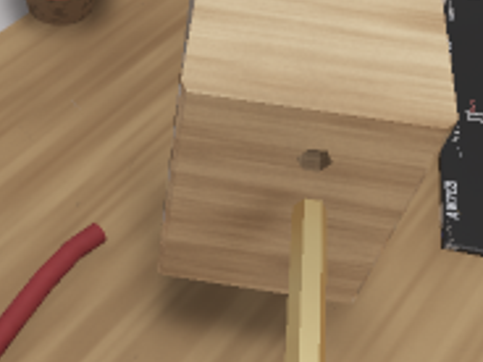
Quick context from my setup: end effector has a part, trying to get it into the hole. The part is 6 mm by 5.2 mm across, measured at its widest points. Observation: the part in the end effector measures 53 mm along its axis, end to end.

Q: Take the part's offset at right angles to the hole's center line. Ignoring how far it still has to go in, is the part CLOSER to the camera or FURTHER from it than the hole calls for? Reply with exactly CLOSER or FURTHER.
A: FURTHER

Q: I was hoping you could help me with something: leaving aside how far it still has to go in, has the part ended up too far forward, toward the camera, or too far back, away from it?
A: back
